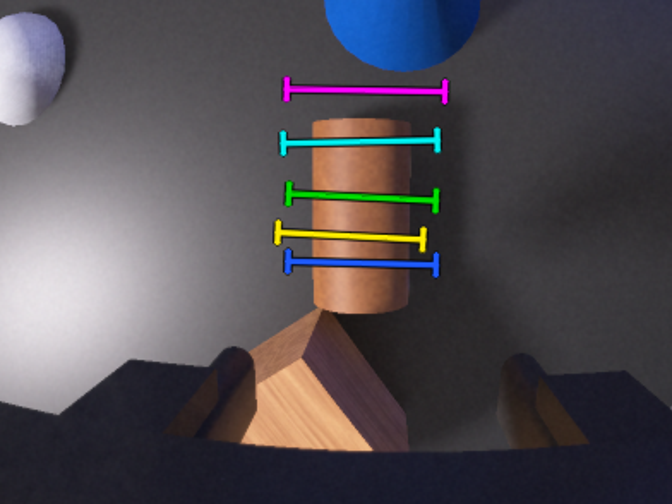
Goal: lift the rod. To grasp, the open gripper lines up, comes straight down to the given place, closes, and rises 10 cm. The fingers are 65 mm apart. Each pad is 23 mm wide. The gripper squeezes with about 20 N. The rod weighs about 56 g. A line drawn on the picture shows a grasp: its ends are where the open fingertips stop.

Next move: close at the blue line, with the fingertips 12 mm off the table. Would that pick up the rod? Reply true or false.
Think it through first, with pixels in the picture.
Open fingertips: [288, 261] and [436, 265]
Way in: clear.
The fingers overlap it by 28 mm from their tips.
Width at the pads: 39 mm
Once gripped, the pads press on it head-on.
Weight: about 56 g
Center of mass: [361, 213], 23 mm horizontally from the middle of where it's gripped
The pads can hold that.
Answer: true
